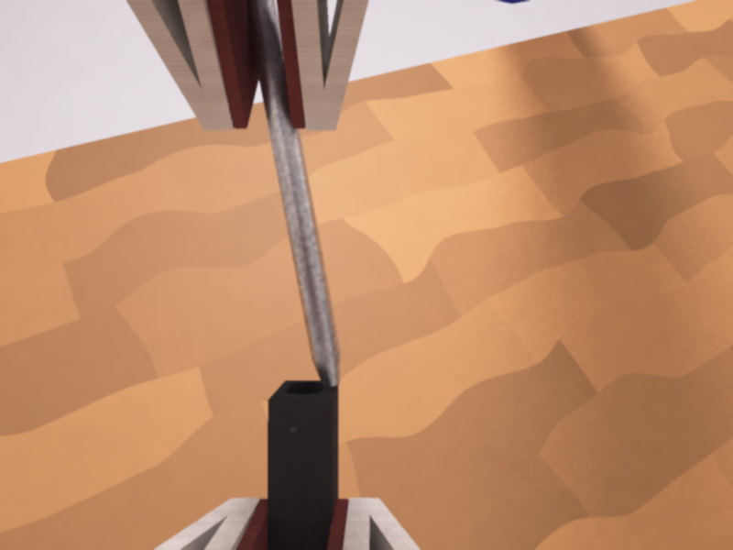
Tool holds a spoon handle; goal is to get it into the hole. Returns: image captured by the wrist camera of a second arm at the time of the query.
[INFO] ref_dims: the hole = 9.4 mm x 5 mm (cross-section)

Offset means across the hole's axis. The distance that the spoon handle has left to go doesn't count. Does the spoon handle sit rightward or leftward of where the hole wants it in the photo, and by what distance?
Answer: Rightward, 4 mm

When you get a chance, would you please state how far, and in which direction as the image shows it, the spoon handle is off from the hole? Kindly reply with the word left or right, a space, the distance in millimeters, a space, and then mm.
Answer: right 4 mm

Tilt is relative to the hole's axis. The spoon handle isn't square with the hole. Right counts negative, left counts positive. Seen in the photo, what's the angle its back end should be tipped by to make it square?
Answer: -11°

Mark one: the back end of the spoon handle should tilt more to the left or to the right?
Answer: right
